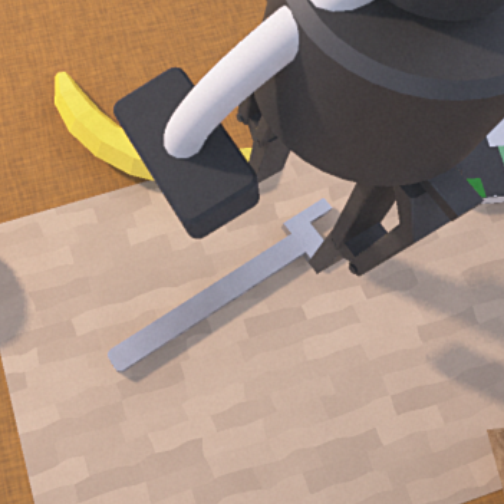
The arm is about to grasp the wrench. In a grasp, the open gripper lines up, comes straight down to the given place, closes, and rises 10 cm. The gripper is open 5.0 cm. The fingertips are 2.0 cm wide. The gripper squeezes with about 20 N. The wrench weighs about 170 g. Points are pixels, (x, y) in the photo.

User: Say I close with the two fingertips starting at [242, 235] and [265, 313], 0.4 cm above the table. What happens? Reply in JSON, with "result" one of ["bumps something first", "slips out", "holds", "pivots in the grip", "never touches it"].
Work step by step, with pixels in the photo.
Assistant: Way in: clear.
The fingers overlap it by 0.4 cm from their tips.
Width at the pads: 2.1 cm
Once gripped, the pads press on it head-on.
Weight: about 170 g
Center of mass: [240, 281], 1.0 cm horizontally from the middle of where it's gripped
The pads can hold that.
Answer: {"result": "holds"}
